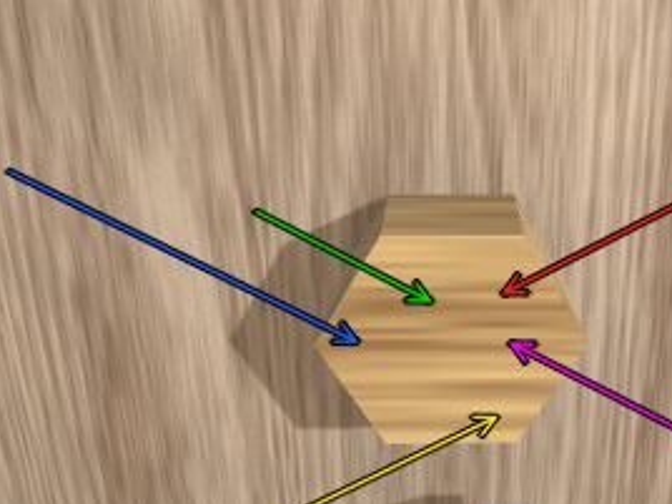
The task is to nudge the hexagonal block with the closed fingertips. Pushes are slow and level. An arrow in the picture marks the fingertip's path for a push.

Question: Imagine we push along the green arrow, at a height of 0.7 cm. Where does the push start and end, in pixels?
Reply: From (255, 211) to (429, 300)

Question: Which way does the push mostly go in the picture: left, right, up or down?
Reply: right

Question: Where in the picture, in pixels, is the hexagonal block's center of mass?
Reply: (451, 316)

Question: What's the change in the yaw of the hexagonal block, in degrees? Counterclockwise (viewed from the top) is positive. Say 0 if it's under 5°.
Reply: 0
